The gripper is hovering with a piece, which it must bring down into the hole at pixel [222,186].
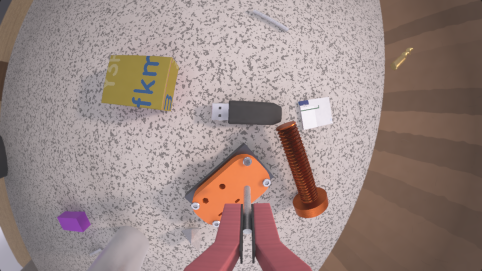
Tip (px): (247, 188)
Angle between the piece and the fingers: 0.0°
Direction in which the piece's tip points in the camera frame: [0.02, -0.36, 0.93]
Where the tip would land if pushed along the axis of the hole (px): (243, 180)
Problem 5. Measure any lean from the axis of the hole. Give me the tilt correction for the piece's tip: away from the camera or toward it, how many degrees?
Away from the camera, 12.3°
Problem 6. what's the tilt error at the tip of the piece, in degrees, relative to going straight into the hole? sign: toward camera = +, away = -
+12.3°
